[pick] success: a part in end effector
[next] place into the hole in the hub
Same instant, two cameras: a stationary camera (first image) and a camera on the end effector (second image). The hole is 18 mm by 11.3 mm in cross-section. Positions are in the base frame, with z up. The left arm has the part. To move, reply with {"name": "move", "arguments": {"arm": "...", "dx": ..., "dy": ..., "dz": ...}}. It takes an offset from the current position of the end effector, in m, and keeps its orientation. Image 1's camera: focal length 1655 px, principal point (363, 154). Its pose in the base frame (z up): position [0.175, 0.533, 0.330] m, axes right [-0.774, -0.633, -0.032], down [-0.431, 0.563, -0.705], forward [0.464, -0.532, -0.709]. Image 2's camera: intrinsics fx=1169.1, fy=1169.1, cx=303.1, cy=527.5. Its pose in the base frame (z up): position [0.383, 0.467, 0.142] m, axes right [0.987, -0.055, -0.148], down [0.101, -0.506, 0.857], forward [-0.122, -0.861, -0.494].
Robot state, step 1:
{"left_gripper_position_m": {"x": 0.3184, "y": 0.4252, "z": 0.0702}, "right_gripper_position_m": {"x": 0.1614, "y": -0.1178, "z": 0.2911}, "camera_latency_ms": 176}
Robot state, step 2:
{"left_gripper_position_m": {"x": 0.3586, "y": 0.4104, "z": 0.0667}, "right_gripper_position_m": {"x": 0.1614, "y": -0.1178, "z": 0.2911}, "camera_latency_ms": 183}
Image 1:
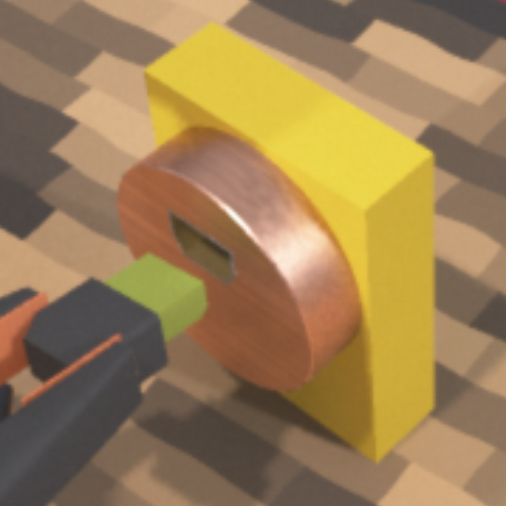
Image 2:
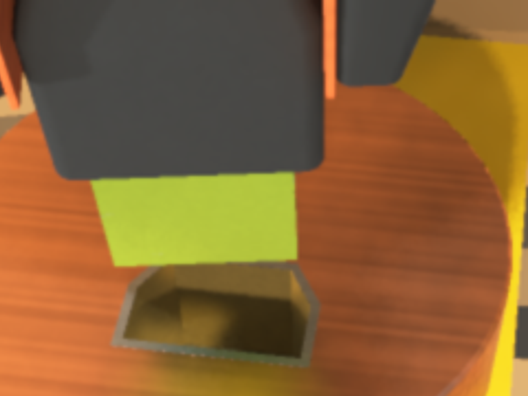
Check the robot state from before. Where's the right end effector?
{"x": 0.1614, "y": -0.1178, "z": 0.2911}
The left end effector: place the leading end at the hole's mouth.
{"name": "move", "arguments": {"arm": "left", "dx": 0.0011, "dy": -0.0086, "dz": 0.0033}}
